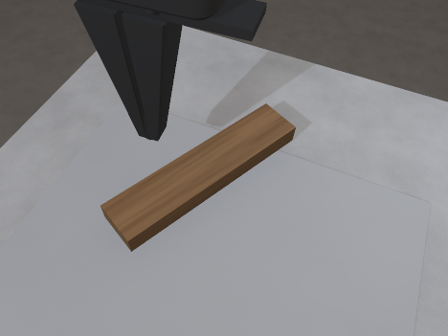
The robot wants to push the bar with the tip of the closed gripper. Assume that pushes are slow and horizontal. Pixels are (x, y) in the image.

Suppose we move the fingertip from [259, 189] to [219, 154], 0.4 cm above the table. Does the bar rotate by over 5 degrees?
Yes
